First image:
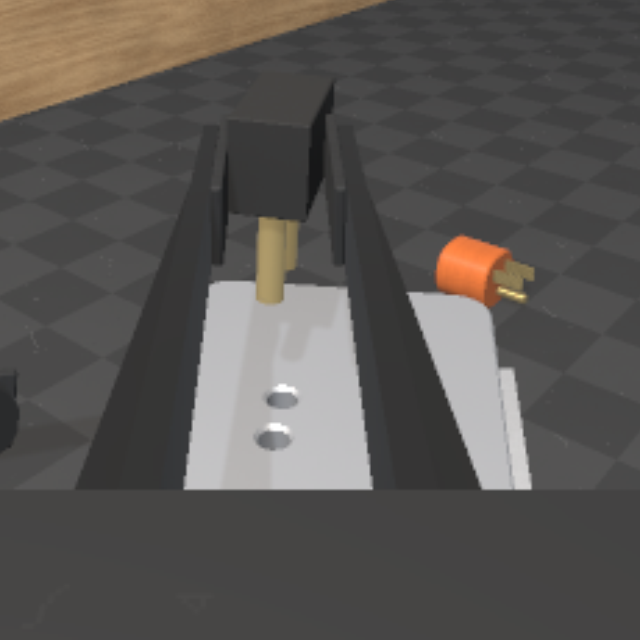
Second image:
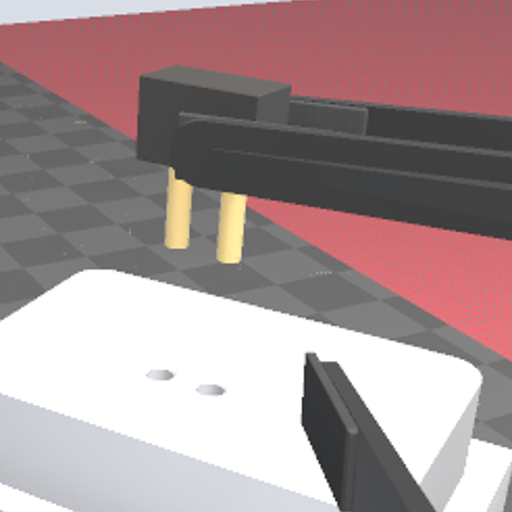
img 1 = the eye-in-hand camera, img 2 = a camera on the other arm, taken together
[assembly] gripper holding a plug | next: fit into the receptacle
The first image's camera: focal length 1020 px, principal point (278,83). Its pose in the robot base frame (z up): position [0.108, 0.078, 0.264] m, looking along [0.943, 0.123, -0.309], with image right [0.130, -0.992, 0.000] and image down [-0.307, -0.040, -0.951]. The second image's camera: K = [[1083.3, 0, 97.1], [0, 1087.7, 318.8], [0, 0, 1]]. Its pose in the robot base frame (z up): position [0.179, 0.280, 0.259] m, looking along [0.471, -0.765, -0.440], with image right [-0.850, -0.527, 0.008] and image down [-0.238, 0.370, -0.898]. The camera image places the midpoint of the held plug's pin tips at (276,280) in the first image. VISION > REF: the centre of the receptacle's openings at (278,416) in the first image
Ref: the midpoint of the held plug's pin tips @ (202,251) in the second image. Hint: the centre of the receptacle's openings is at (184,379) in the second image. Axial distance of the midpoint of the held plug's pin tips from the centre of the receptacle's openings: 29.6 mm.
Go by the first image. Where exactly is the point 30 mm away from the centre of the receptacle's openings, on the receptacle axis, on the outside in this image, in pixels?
(278,272)

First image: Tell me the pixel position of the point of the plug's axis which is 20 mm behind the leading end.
(281,175)

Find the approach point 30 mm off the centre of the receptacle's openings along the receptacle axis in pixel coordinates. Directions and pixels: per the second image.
(191,247)

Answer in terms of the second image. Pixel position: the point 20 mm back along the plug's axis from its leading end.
(209,153)

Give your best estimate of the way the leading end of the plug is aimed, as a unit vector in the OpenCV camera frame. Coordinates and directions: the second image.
[-0.03, 0.91, 0.41]

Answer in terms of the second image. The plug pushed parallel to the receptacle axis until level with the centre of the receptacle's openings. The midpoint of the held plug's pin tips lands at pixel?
(195,382)

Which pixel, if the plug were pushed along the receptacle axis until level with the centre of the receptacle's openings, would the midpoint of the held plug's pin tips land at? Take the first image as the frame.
(276,424)

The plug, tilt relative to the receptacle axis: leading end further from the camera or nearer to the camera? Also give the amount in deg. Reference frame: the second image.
2° nearer

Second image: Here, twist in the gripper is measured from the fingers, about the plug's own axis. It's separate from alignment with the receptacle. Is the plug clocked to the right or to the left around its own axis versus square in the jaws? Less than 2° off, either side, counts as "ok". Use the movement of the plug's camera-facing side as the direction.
Left

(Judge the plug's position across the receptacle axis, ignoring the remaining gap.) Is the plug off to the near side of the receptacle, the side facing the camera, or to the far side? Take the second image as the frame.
near

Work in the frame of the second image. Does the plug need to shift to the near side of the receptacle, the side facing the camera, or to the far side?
far

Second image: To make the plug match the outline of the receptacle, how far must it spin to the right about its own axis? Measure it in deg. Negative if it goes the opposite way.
4

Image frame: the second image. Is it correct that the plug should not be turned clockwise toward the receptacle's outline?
Yes
